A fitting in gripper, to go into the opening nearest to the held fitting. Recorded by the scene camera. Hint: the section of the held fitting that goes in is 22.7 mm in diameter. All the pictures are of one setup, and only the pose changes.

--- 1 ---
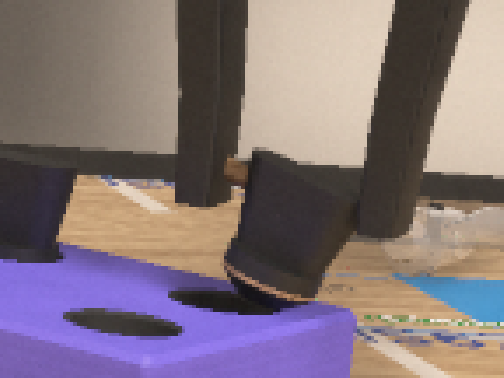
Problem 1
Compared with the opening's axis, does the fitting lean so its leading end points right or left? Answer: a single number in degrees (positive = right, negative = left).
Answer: -15
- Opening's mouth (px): [225, 301]
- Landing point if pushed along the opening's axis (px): [260, 305]
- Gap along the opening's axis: 2 mm

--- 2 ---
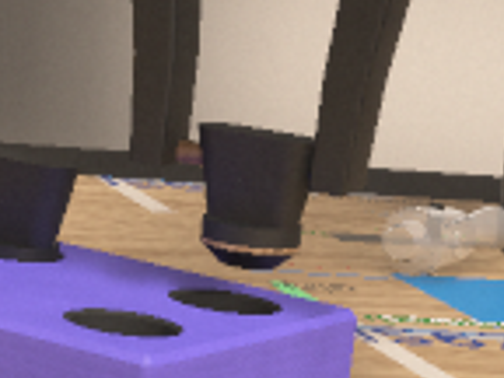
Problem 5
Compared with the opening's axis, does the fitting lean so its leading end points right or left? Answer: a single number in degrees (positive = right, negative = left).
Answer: 1
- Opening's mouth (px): [225, 301]
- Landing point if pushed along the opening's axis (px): [242, 302]
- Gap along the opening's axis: 9 mm

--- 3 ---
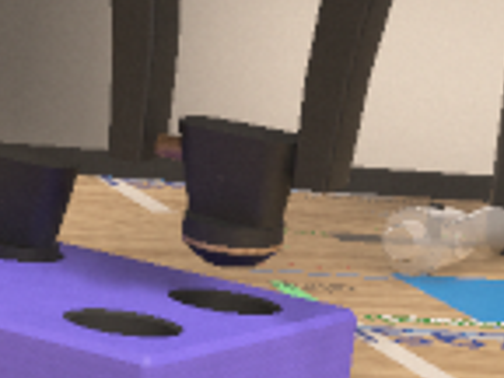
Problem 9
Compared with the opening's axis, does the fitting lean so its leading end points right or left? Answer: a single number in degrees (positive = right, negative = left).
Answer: 2
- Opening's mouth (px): [225, 301]
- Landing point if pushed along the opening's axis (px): [224, 306]
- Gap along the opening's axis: 11 mm

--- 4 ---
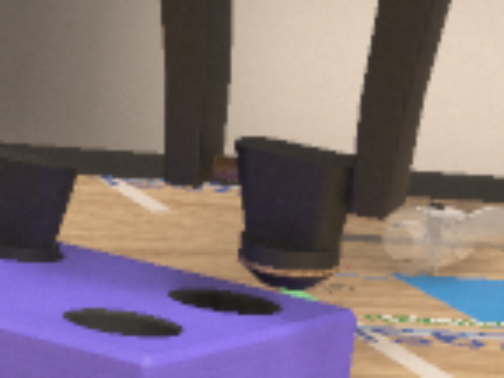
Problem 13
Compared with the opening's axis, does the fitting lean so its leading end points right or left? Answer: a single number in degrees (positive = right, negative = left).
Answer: 2
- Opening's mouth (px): [225, 301]
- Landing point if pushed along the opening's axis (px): [282, 311]
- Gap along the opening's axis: 7 mm

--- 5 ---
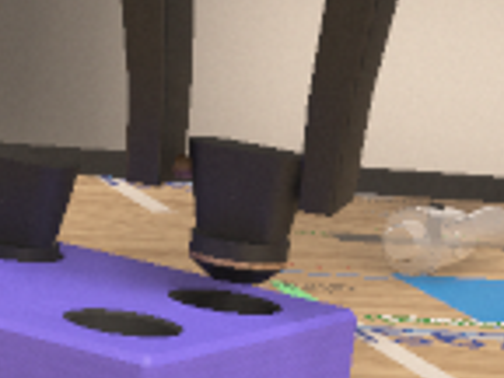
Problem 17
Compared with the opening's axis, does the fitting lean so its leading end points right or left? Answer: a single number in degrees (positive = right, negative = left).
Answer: 0
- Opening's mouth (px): [225, 301]
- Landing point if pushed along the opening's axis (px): [232, 300]
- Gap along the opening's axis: 5 mm

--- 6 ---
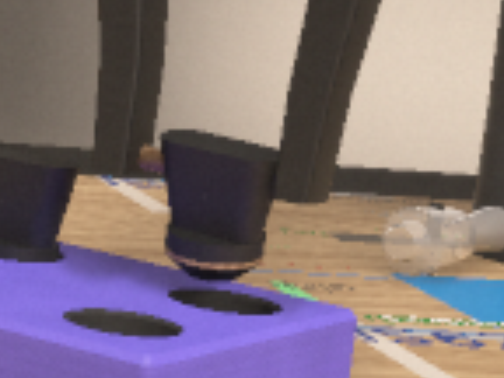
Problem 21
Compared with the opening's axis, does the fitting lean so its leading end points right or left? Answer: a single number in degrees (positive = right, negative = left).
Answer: 2
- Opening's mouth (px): [225, 301]
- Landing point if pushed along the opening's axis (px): [209, 297]
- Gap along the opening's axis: 6 mm

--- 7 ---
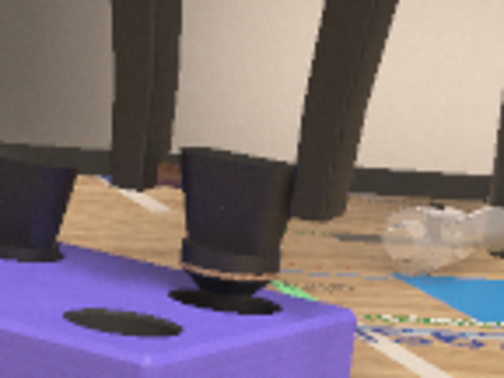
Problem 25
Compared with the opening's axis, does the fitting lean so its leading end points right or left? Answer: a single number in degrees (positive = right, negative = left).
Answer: 0
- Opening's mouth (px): [225, 301]
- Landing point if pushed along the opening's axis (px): [225, 301]
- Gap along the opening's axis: 3 mm
